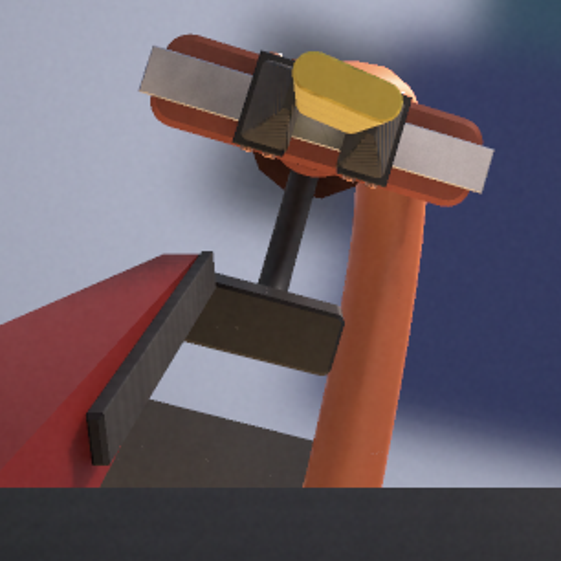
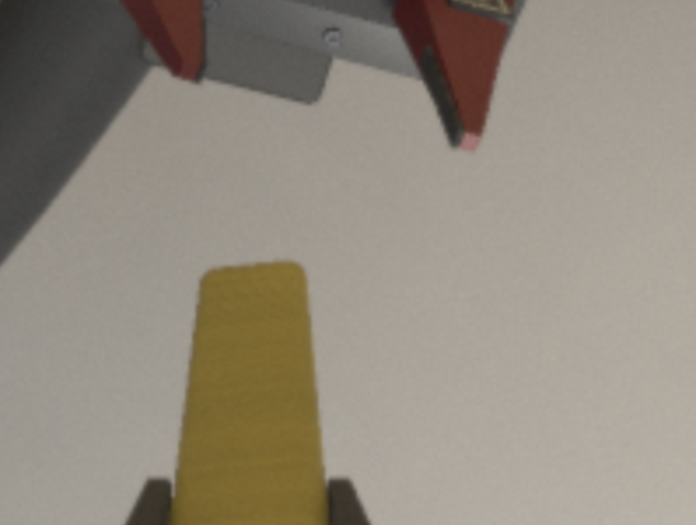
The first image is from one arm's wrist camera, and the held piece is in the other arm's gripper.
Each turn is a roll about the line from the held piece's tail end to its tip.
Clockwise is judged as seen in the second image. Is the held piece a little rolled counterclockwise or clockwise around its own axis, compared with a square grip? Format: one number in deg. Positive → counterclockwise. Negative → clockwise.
6
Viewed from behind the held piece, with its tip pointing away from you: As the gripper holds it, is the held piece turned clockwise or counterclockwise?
counterclockwise
